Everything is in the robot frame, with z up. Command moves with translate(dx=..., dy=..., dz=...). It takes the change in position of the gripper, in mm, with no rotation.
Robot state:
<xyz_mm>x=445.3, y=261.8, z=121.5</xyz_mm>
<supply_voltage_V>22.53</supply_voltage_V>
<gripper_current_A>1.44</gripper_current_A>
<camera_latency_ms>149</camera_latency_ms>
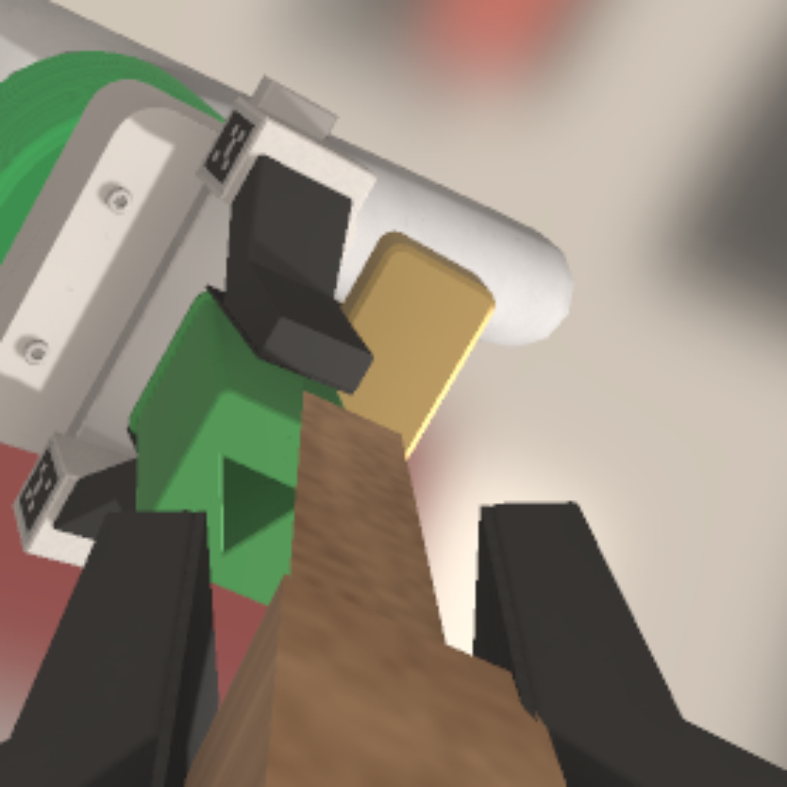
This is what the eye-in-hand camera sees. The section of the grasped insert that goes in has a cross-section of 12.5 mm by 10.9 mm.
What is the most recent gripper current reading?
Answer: 1.44 A
